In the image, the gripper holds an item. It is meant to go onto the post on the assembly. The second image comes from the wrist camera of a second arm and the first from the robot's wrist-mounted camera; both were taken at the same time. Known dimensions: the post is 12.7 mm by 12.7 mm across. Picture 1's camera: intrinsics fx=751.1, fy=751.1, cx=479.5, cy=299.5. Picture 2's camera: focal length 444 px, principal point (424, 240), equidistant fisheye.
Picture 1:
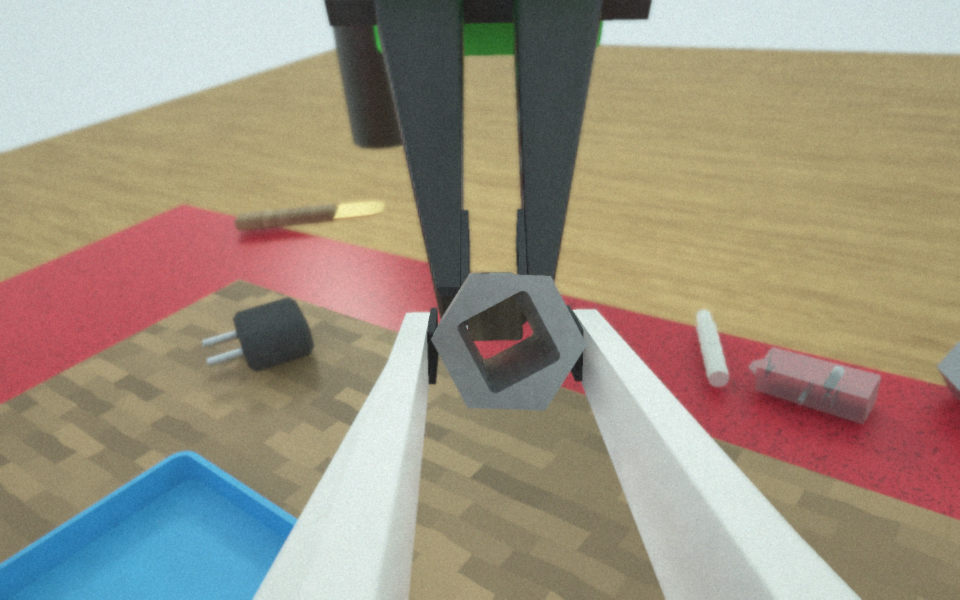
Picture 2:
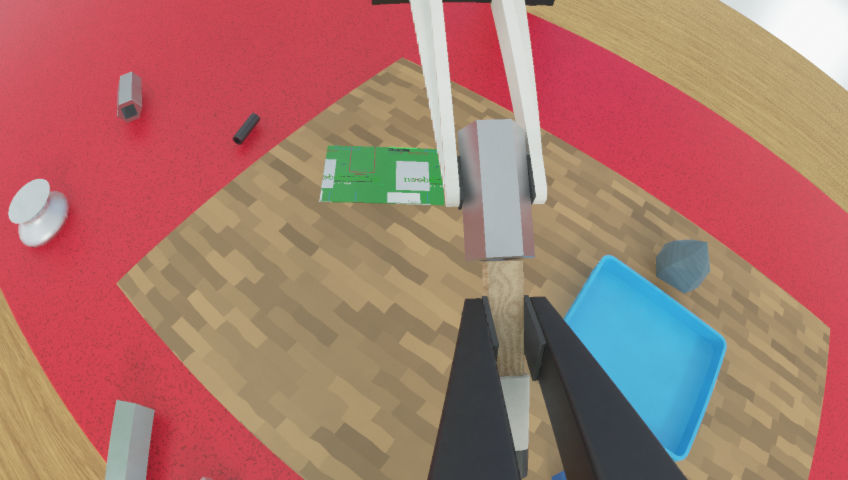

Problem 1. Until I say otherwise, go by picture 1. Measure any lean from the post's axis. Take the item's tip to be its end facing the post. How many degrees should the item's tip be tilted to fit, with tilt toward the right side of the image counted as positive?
2.0°
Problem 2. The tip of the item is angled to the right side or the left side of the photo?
It is angled to the left side.
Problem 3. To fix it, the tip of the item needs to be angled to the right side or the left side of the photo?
It needs to be angled to the right side.
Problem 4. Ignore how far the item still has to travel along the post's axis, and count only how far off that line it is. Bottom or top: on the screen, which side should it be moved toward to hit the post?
top
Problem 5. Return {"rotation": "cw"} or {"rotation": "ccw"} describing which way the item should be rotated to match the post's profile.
{"rotation": "cw"}
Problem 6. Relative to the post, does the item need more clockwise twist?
Yes.
